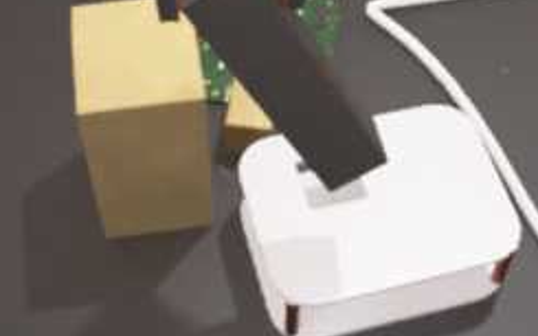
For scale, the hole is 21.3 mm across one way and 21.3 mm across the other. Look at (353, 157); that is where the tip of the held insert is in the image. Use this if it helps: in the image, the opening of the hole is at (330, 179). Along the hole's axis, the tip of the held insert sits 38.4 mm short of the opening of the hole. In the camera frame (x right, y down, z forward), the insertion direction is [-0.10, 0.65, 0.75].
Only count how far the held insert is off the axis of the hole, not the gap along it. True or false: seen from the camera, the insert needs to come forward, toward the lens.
False
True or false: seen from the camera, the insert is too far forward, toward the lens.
True
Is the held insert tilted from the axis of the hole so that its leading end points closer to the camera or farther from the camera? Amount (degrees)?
2 degrees closer
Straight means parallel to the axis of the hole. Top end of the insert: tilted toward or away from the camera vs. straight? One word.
away
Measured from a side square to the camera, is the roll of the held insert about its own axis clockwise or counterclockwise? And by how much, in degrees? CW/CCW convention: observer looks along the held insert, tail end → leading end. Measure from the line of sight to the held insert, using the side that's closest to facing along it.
15 degrees clockwise
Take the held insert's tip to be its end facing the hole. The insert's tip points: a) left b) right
b
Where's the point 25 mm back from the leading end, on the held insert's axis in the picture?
(315, 107)
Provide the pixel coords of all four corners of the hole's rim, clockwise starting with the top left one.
(293, 161), (350, 149), (369, 197), (309, 211)
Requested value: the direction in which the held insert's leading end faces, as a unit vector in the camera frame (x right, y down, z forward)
[0.43, 0.64, 0.64]
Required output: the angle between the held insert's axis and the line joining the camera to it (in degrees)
47
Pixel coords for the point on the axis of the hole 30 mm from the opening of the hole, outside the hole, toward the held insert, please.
(336, 127)
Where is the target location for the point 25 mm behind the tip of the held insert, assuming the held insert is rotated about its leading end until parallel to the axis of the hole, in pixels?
(360, 106)
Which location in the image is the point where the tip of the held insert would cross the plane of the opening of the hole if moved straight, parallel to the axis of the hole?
(345, 222)
